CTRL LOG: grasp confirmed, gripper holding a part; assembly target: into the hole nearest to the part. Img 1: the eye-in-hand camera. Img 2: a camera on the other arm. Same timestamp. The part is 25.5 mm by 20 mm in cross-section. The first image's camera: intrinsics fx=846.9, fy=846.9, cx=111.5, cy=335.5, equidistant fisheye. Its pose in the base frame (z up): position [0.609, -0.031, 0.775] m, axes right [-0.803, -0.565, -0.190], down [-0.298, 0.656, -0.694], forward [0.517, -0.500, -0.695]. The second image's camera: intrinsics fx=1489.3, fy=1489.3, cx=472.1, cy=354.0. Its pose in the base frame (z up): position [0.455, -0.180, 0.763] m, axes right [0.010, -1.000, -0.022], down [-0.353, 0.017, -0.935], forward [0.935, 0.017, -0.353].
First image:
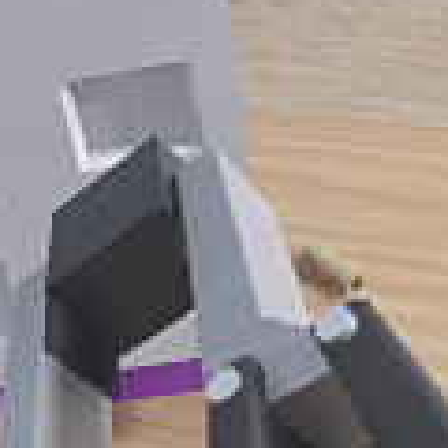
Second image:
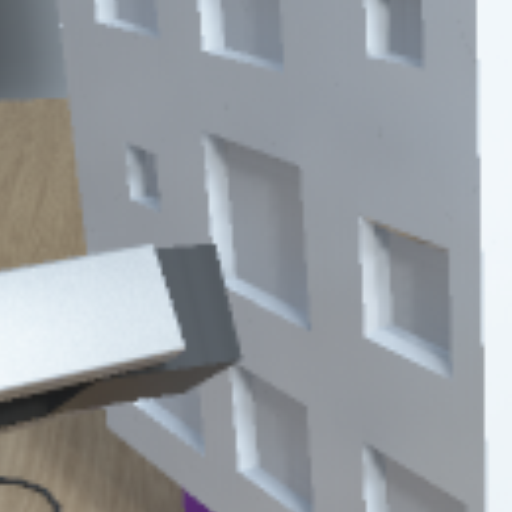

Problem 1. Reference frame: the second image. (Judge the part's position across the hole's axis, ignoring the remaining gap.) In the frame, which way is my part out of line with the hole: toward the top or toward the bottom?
top
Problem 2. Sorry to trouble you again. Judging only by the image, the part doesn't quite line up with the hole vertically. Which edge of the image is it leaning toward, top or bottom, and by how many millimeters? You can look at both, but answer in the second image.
Top, 3.9 mm
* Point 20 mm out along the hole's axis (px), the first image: [136, 164]
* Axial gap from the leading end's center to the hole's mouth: 4.17 cm
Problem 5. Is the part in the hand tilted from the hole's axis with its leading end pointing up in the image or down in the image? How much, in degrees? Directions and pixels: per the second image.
5° down
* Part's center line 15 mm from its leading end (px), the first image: [139, 252]
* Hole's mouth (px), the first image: [133, 117]
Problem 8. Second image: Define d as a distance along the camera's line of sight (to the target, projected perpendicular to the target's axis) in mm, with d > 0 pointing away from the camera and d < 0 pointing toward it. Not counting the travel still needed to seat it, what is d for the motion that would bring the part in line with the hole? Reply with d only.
1.7
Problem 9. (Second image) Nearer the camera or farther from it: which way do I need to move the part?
Farther from it.
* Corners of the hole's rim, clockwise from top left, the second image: [364, 226], [442, 257], [445, 367], [369, 329]
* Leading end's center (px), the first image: [137, 208]
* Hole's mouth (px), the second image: [404, 295]
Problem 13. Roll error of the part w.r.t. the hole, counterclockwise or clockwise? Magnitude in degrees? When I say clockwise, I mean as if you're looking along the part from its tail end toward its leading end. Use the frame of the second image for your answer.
30° counterclockwise
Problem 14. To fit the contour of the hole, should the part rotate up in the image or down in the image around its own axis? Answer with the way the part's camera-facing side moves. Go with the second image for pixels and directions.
Down
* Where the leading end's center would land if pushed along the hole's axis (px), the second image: [403, 274]
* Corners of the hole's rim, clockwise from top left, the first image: [68, 89], [183, 69], [196, 146], [87, 163]
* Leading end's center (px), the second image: [199, 320]
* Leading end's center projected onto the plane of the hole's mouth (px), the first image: [131, 102]
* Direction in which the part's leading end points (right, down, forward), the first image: [0.00, -0.64, 0.77]
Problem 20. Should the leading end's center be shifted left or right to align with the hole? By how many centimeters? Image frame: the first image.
0.04 cm right
